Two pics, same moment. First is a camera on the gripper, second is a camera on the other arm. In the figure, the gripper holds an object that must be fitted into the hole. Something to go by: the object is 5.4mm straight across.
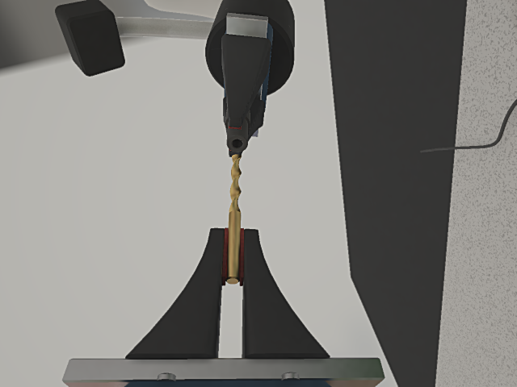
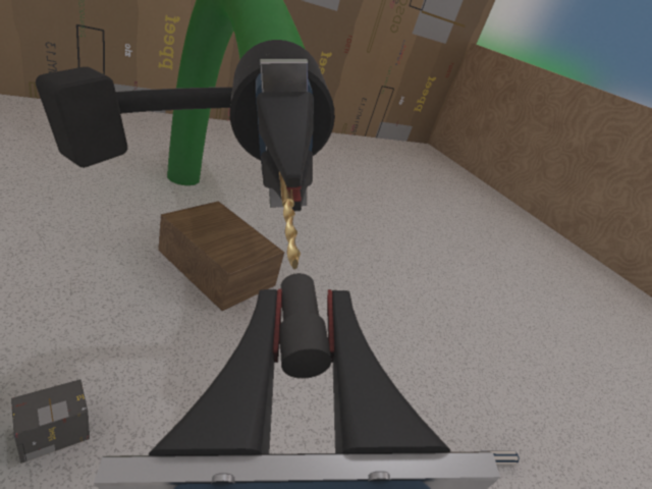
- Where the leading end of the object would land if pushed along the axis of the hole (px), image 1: (237, 144)
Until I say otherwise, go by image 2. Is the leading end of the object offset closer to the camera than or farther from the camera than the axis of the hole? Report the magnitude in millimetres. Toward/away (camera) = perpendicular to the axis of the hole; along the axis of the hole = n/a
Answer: 0.0 mm
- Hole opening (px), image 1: (237, 144)
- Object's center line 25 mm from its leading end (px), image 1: (235, 188)
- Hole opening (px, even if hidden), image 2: (297, 284)
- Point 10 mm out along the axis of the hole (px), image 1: (236, 155)
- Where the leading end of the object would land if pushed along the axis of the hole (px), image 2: (297, 284)
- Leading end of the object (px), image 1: (236, 156)
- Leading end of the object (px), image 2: (295, 264)
